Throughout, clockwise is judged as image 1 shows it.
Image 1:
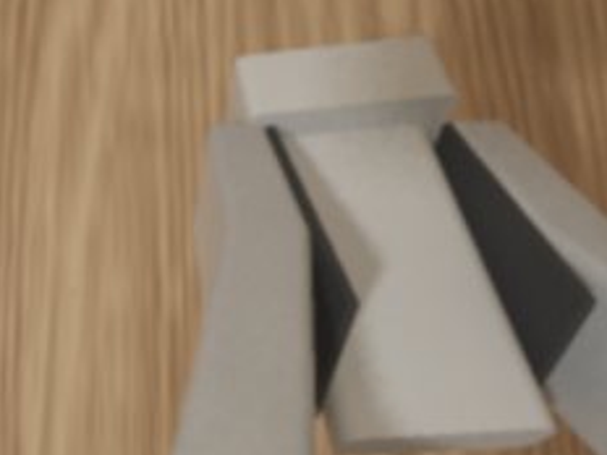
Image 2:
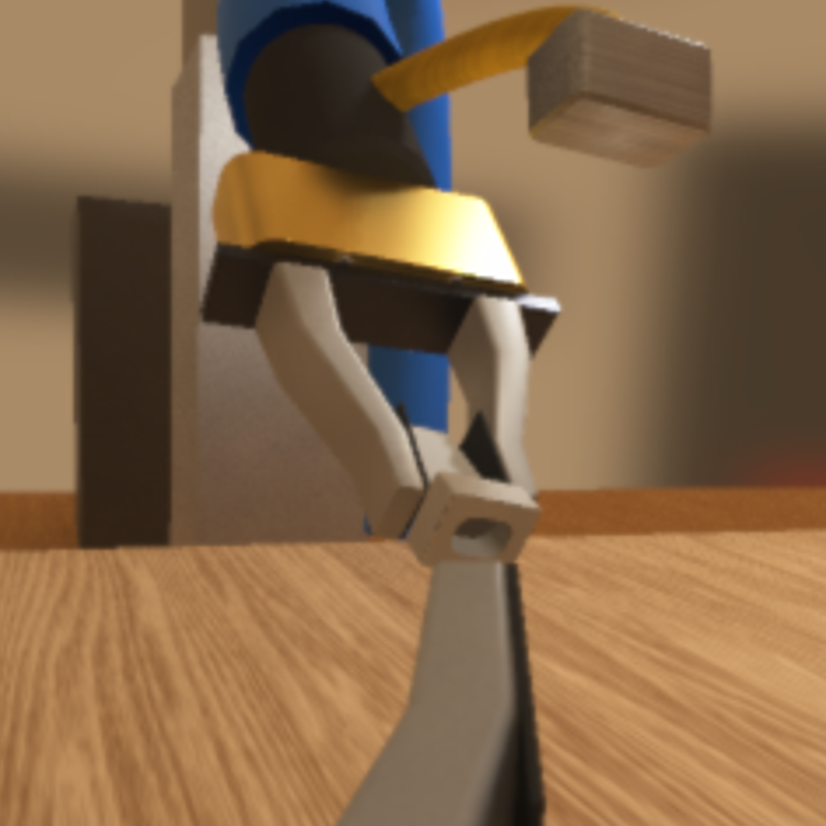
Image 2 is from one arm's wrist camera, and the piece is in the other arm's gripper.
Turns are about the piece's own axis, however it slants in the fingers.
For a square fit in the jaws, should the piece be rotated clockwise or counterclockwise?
clockwise
